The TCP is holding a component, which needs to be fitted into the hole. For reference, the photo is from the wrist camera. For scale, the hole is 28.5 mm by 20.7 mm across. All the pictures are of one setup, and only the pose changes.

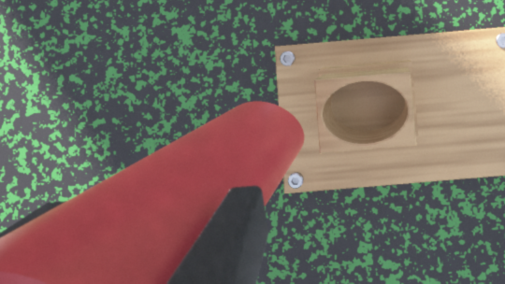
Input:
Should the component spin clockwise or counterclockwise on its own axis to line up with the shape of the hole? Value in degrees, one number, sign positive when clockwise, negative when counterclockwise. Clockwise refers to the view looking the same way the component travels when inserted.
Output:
-24.1
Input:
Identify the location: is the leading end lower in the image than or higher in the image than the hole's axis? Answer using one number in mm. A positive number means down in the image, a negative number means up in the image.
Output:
5.8
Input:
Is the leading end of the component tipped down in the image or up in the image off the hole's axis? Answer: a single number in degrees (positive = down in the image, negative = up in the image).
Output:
-1.6
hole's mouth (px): (365, 112)

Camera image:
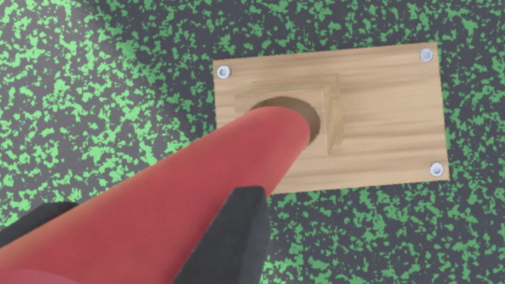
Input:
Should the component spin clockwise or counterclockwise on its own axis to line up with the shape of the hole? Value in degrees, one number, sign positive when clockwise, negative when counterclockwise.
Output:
0.0
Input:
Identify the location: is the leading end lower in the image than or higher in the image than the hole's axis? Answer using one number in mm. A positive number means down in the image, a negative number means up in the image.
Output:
0.0
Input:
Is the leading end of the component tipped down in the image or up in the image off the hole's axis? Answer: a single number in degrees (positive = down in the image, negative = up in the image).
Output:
0.0
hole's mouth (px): (280, 125)

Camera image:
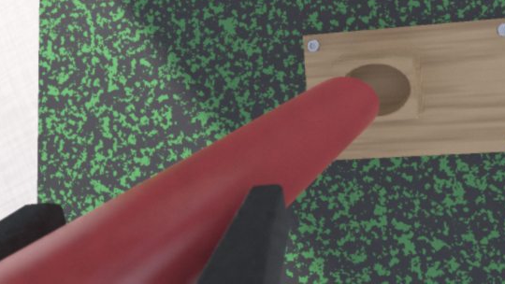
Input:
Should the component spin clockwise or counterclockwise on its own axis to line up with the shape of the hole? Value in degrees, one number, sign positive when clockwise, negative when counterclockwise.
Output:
10.6
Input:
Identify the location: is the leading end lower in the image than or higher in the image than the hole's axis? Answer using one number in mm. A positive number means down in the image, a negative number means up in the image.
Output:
0.4
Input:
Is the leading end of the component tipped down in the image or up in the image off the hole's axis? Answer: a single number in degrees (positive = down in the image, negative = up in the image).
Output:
-9.4
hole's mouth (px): (374, 90)

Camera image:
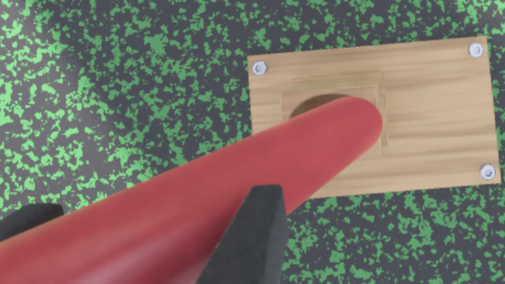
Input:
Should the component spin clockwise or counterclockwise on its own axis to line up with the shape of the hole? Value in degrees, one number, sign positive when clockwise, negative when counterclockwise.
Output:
18.2
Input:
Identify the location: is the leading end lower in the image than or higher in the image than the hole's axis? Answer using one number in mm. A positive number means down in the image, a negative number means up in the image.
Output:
-0.9
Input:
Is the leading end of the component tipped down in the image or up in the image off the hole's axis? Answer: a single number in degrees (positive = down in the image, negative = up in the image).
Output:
-3.1
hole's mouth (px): (330, 125)

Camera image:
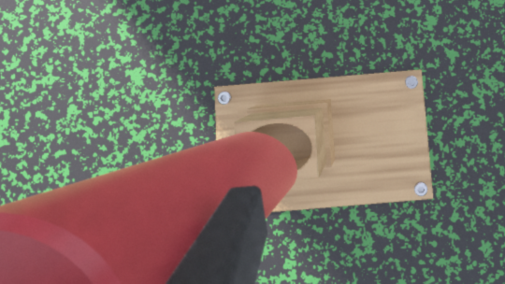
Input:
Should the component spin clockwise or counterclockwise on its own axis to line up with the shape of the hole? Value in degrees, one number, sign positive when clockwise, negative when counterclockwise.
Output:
-30.2
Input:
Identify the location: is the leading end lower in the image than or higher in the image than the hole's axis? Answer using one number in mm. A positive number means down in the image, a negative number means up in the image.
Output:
-2.8
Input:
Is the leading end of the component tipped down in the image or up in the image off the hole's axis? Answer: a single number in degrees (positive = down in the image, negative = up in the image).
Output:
7.0
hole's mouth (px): (275, 150)
